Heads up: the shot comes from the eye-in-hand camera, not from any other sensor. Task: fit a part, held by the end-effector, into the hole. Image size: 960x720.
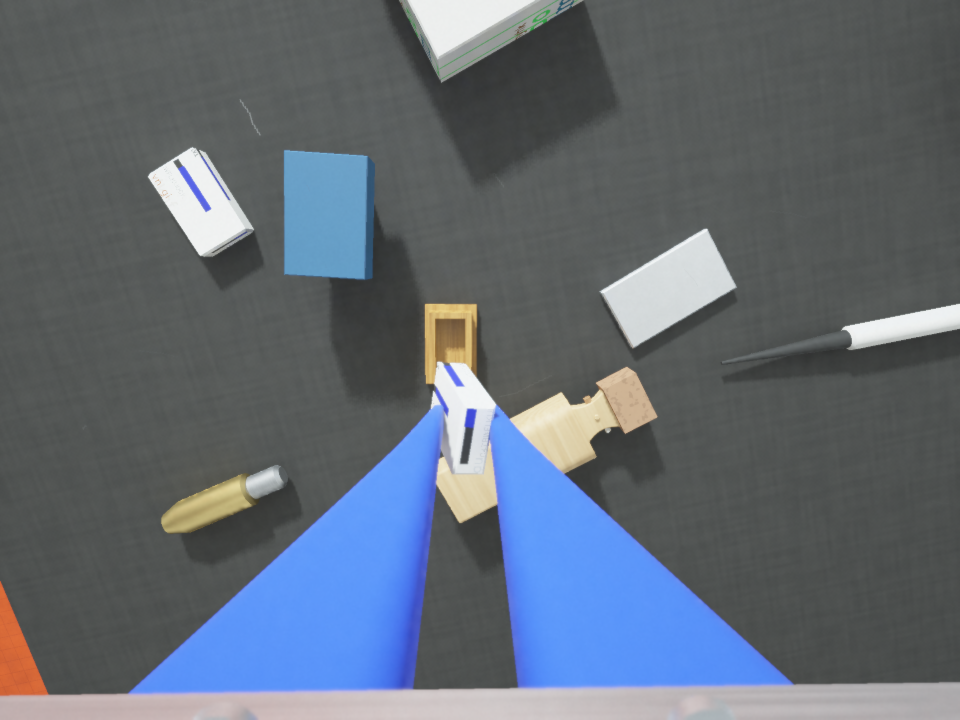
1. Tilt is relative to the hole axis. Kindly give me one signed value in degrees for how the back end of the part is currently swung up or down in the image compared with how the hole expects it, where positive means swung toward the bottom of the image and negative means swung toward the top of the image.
+9°
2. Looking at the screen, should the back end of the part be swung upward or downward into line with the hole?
upward
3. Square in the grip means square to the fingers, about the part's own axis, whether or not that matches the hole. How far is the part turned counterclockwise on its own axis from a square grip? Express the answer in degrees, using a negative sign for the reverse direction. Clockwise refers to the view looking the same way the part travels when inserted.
-9
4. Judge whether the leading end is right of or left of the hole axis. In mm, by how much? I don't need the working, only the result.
Left, 0.1 mm
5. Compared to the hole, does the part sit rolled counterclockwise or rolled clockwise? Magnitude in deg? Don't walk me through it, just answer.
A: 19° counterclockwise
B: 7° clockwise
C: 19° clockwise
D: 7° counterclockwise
B
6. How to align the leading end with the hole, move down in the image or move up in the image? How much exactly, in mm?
Up, 6.7 mm
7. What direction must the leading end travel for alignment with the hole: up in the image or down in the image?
Up
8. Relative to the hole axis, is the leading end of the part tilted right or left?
Left
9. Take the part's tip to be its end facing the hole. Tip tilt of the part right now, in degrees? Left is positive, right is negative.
+14°
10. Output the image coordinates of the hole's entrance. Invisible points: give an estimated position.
[450, 348]
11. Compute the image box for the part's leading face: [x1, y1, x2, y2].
[431, 364, 461, 419]
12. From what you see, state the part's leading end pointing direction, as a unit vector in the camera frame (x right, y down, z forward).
[-0.26, -0.33, 0.91]
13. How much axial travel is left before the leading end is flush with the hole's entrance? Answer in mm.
Unclear when looking along the axis: about 28 to 49 mm. A look from the side would help.
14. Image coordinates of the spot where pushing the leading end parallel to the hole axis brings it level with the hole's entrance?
[450, 367]
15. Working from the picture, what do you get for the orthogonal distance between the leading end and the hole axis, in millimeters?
6.7 mm
